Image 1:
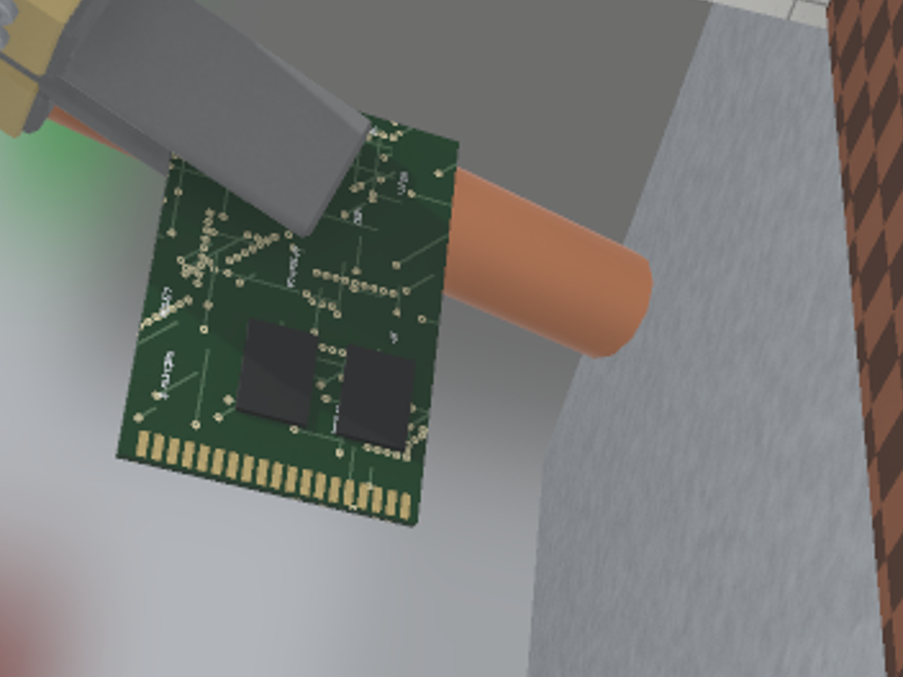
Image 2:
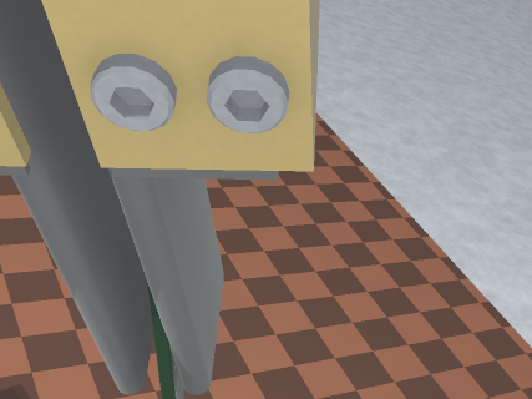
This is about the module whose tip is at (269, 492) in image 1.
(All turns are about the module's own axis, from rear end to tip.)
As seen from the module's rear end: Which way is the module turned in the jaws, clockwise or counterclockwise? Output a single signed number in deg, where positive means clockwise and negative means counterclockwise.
+3
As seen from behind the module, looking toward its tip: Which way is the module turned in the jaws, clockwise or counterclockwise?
Clockwise
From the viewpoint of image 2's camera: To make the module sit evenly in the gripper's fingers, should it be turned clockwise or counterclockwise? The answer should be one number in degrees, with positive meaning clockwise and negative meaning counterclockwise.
-3
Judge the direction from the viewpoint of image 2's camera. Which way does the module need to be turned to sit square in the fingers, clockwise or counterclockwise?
Counterclockwise
